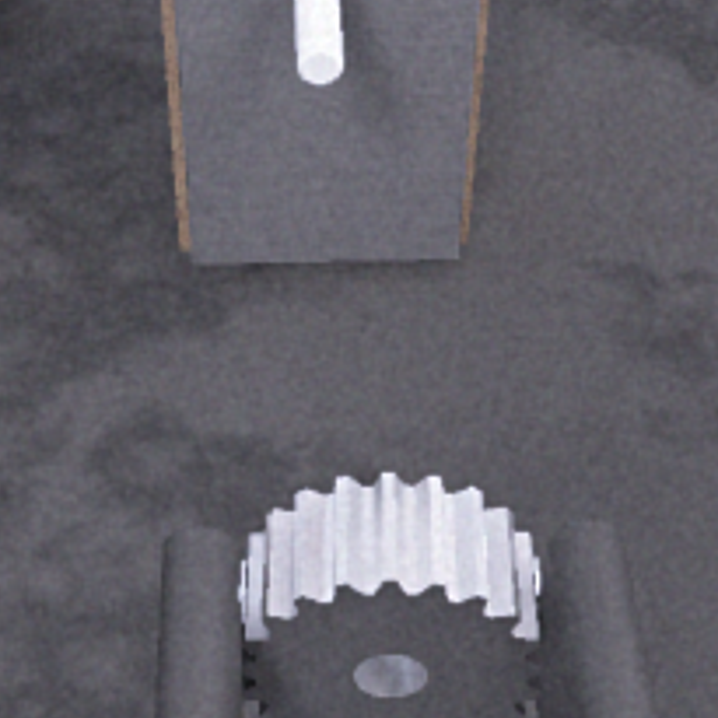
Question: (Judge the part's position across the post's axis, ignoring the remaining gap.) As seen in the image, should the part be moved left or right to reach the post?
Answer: Left
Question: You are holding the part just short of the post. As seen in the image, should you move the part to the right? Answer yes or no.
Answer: No
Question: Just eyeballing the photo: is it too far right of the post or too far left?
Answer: It's too far right.
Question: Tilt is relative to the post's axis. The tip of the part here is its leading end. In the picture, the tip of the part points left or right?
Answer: right
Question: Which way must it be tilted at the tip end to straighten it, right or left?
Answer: left
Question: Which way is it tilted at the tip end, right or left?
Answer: right
